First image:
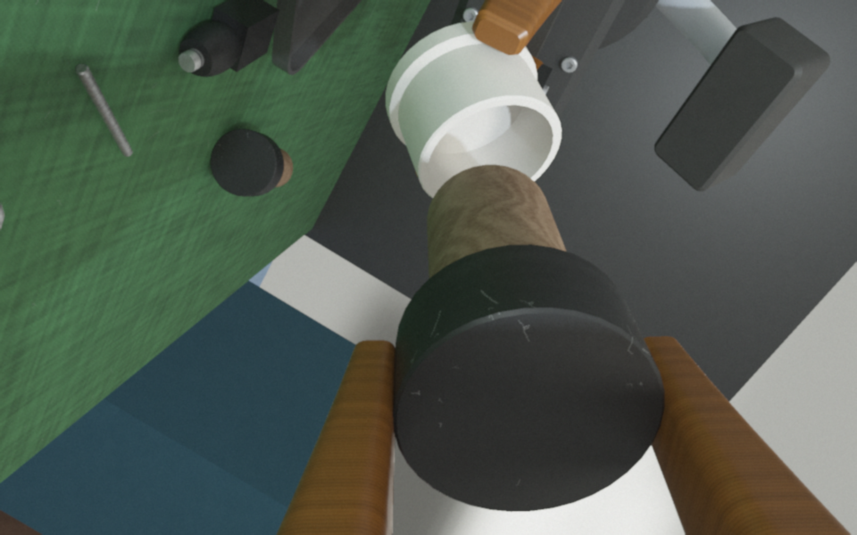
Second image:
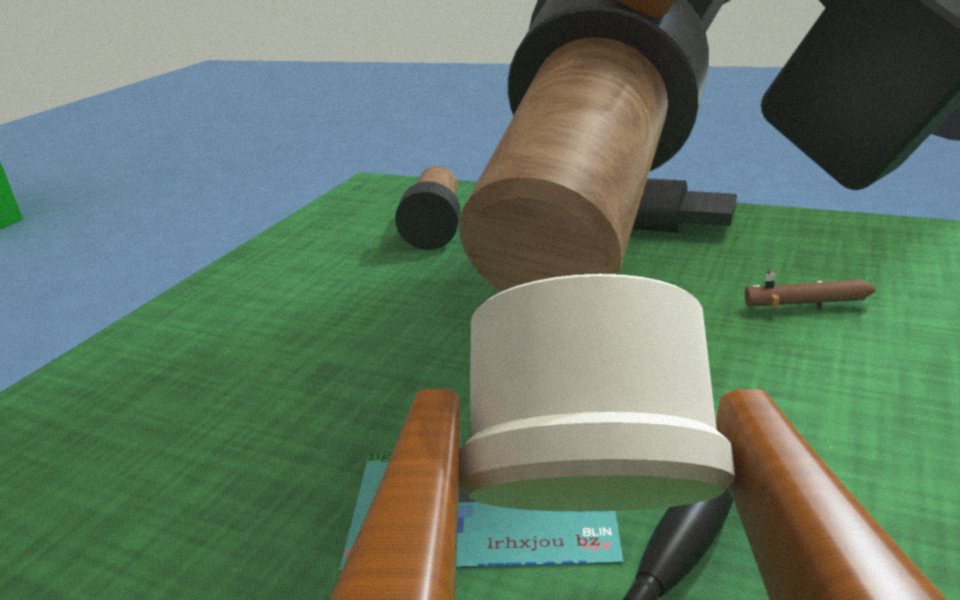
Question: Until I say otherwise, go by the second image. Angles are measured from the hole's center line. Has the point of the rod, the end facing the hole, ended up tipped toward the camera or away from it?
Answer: Toward the camera
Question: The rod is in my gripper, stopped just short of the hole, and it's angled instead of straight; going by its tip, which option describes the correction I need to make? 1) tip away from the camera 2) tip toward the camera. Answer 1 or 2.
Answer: 1
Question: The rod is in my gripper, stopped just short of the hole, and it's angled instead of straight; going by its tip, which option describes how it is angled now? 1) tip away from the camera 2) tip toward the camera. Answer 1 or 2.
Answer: 2
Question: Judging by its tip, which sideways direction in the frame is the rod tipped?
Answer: Left
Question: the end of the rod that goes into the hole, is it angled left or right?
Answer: left
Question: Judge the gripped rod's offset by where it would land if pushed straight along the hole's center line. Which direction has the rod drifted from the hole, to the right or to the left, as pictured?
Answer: It has drifted to the left.
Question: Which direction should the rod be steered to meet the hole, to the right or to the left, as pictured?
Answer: It should be steered to the right.
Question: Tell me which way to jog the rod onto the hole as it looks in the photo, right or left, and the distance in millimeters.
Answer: Right, 6.8 millimeters
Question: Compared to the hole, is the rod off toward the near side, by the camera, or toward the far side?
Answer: Toward the far side, 1.6 mm.
